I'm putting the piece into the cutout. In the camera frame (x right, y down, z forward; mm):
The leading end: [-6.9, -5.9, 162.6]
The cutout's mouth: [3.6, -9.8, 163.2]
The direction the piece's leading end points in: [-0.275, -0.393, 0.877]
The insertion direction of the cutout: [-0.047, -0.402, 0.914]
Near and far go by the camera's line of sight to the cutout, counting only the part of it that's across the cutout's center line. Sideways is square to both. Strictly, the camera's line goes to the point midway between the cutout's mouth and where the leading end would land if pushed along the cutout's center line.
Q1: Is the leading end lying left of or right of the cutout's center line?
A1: Left
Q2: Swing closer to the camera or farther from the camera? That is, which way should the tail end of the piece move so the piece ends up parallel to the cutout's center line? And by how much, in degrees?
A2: Closer, 2 degrees
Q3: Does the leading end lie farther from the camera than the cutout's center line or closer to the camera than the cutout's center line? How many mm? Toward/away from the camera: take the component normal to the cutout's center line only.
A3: Farther, 2.4 mm
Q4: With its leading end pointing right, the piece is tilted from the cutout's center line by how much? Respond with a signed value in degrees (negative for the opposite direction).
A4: -13
